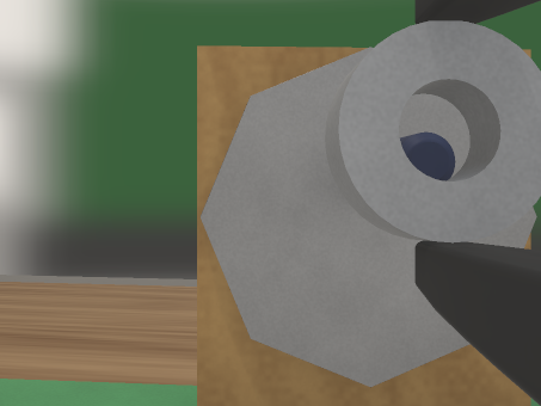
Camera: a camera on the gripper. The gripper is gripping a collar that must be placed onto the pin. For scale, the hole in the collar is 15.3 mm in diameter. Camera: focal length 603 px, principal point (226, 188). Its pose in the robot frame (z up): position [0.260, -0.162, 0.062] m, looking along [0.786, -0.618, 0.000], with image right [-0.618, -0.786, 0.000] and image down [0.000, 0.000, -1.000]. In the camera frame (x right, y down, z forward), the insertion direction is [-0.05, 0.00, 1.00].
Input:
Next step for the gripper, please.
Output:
Swing the collar's tail end 3° toward the bottom of the picture, pivoting on its leading end. Shift the collar 3.7 mm toward the bottom of the picture. Then guide it straight on.
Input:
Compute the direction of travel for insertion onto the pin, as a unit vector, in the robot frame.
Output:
[0.81, -0.58, 0.00]
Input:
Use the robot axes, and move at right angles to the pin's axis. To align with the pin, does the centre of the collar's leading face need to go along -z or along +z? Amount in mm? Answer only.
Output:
-z, 3.4 mm
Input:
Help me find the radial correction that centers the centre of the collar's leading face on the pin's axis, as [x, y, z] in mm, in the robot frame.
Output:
[-1.2, -1.7, -3.4]
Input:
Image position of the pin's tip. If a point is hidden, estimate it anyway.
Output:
(430, 161)
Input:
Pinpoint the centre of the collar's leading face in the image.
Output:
(424, 139)
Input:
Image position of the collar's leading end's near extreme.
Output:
(326, 155)
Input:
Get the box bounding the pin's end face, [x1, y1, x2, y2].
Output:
[411, 141, 449, 180]
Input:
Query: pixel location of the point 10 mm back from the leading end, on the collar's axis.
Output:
(449, 130)
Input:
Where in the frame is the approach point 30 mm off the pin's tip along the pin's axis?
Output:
(525, 150)
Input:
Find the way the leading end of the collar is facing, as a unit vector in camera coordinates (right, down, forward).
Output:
[-0.04, 0.06, 1.00]
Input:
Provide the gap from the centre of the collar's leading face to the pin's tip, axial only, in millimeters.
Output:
2.8 mm
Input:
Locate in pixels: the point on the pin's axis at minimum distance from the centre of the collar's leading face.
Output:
(436, 160)
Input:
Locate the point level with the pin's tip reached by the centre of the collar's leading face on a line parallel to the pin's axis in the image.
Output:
(418, 141)
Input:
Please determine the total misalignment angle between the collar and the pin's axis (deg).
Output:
3°
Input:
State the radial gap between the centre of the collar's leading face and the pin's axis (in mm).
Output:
4.0 mm
